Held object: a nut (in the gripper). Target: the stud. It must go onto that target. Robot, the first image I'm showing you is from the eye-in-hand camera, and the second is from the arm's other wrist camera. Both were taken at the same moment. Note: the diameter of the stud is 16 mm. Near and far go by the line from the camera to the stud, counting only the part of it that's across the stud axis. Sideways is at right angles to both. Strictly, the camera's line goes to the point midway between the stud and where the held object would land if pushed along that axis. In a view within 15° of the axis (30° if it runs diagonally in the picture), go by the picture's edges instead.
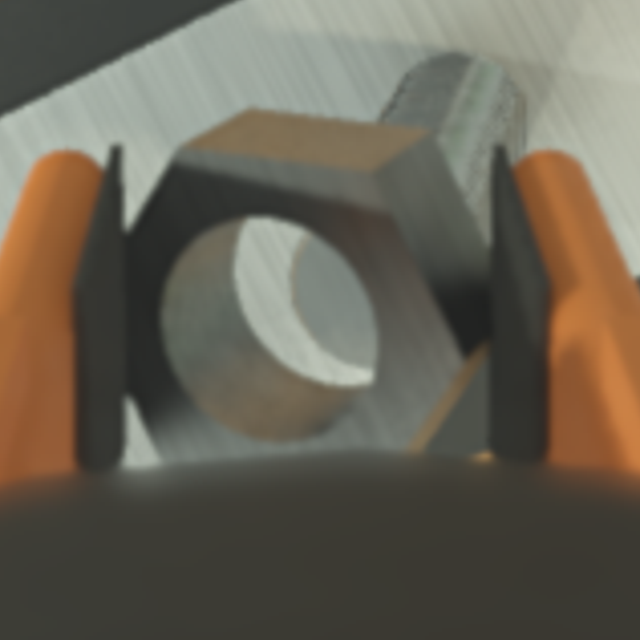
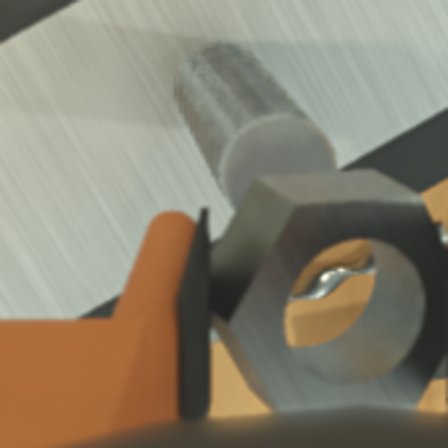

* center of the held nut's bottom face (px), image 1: (335, 279)
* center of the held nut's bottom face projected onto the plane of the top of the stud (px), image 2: (280, 229)
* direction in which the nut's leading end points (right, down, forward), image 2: [-0.37, -0.17, 0.91]
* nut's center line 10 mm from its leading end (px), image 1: (286, 317)
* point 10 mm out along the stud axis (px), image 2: (292, 192)
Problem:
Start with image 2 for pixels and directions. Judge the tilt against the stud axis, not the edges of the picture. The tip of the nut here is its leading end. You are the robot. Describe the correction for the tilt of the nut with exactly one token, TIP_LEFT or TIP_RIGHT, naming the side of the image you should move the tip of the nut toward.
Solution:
TIP_RIGHT
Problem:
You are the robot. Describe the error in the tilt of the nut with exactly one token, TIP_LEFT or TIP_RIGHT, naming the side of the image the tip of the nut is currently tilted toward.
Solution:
TIP_LEFT
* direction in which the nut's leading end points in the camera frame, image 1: [0.37, -0.15, 0.92]
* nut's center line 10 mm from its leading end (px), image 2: (343, 303)
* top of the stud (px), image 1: (377, 288)
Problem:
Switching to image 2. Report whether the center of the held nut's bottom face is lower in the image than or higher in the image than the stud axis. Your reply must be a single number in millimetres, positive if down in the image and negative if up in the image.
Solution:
7
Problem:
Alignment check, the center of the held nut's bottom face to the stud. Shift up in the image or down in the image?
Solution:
up
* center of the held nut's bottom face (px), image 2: (310, 278)
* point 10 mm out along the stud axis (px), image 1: (360, 324)
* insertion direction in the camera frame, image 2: [-0.18, -0.17, 0.97]
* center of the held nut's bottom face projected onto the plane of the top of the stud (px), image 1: (376, 203)
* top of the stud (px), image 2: (279, 173)
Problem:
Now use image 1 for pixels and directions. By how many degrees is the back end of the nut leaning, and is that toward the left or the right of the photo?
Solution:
10°, toward the left.
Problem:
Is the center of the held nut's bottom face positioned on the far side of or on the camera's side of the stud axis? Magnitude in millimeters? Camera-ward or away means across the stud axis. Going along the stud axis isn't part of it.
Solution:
camera's side, 7 mm
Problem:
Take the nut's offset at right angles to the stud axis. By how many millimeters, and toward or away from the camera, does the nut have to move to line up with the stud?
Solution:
7 mm away from the camera.
